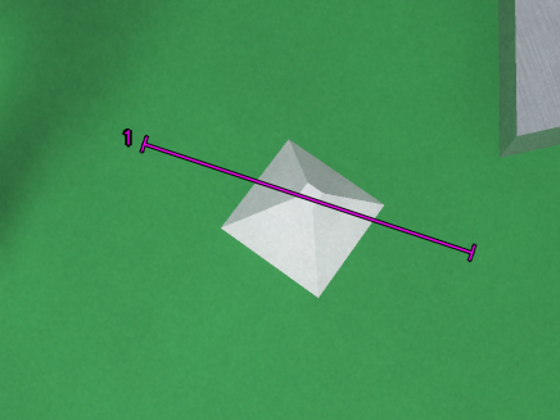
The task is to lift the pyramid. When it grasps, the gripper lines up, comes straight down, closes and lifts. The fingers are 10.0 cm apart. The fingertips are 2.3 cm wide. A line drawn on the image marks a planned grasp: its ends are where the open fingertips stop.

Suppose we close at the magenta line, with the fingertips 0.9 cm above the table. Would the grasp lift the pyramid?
No
